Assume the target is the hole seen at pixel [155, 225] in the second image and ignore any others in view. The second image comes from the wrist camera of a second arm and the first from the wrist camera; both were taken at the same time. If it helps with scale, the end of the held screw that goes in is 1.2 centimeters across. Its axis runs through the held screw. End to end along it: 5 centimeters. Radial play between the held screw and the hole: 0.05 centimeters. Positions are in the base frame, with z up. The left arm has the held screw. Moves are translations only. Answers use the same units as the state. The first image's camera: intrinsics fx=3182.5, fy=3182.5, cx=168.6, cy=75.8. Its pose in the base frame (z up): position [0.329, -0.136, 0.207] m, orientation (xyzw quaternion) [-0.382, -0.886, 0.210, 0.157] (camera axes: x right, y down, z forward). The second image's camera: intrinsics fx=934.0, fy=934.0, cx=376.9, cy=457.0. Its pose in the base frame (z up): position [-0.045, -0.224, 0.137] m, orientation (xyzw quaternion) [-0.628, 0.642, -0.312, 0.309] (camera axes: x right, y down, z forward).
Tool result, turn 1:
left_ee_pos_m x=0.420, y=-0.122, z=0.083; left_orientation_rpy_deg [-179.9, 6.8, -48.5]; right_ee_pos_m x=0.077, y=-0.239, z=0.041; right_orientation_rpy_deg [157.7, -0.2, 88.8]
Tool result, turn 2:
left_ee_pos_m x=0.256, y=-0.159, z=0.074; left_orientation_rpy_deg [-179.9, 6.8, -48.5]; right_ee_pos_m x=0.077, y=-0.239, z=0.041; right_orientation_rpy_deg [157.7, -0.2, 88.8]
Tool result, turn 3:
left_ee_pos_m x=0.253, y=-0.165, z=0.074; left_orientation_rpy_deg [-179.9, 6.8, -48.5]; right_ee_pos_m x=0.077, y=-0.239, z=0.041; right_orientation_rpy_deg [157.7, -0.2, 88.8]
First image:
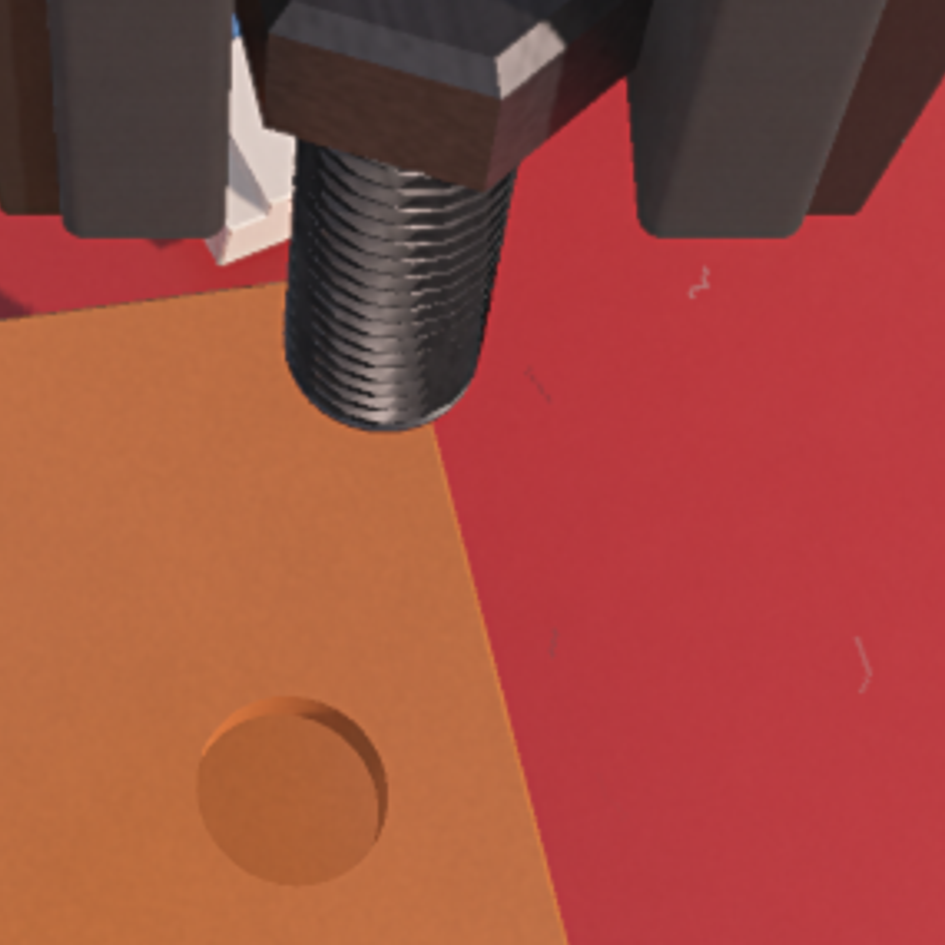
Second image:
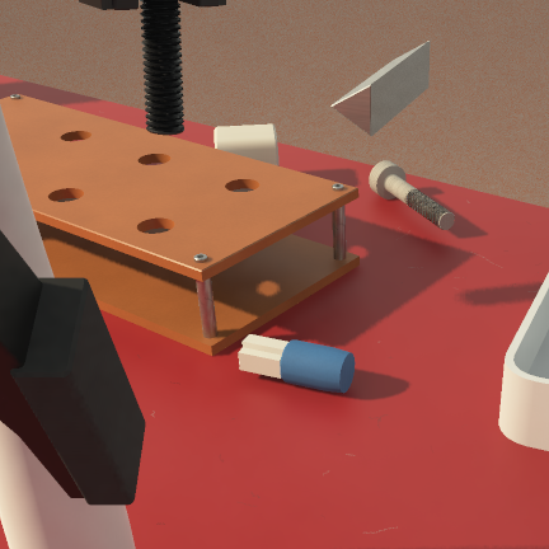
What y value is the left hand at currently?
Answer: -0.165
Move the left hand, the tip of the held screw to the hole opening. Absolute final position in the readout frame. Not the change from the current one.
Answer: x=0.265, y=-0.155, z=0.037
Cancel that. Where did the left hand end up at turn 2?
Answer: x=0.256, y=-0.159, z=0.074
